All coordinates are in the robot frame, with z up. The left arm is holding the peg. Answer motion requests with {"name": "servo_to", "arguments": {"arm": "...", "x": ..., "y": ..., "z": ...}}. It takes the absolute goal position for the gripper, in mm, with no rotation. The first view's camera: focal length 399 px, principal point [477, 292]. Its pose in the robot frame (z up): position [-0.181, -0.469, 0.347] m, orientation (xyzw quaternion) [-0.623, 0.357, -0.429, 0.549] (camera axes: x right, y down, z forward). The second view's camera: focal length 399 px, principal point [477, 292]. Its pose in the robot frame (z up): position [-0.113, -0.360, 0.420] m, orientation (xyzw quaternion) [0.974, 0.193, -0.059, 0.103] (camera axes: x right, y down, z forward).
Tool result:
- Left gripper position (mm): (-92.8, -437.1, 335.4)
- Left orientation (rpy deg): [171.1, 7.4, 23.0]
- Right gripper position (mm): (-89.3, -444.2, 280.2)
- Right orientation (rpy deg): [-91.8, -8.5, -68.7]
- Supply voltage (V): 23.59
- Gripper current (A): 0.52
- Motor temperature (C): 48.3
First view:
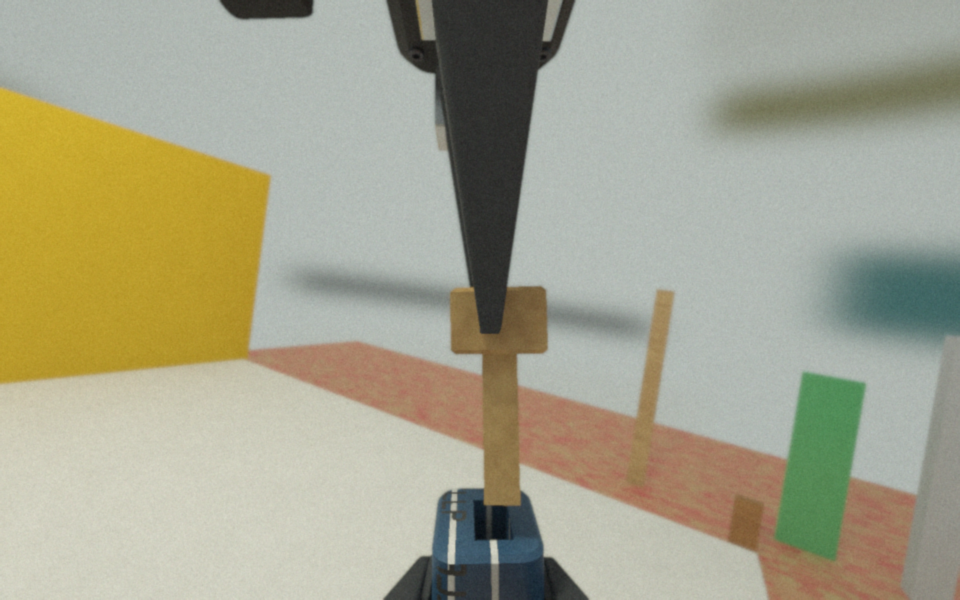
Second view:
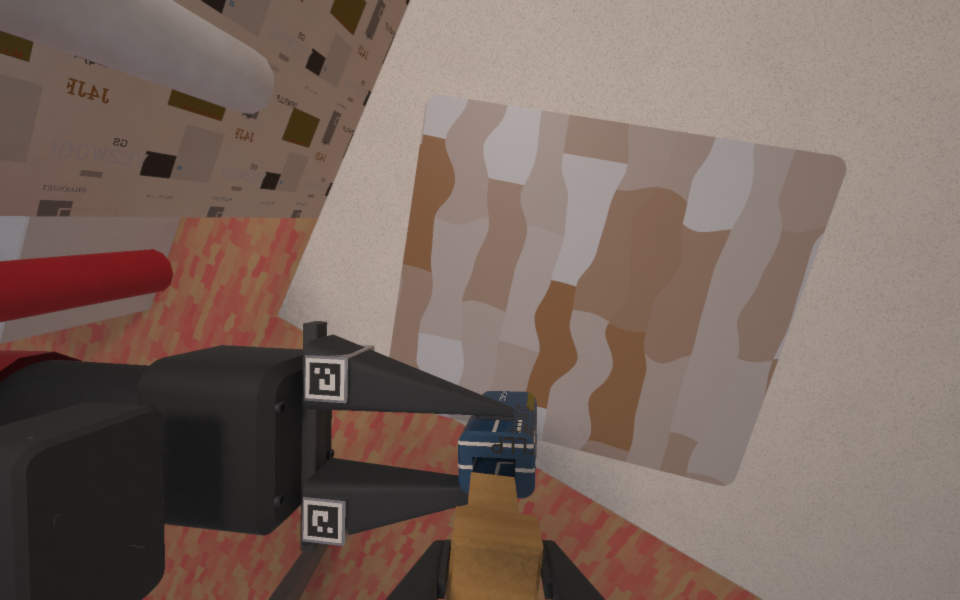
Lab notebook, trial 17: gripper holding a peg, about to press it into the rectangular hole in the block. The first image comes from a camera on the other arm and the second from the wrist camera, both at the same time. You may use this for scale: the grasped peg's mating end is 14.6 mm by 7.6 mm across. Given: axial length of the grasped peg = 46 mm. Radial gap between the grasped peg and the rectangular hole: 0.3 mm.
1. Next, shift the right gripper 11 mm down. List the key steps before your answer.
Now at (-89.3, -444.2, 280.2)
Move by (0.0, 0.0, -11.0)
x: -89.3 + 0.0 = -89.3
y: -444.2 + 0.0 = -444.2
z: 280.2 - 11.0 = 269.2
So: {"name": "servo_to", "arguments": {"arm": "right", "x": -89.3, "y": -444.2, "z": 269.2}}
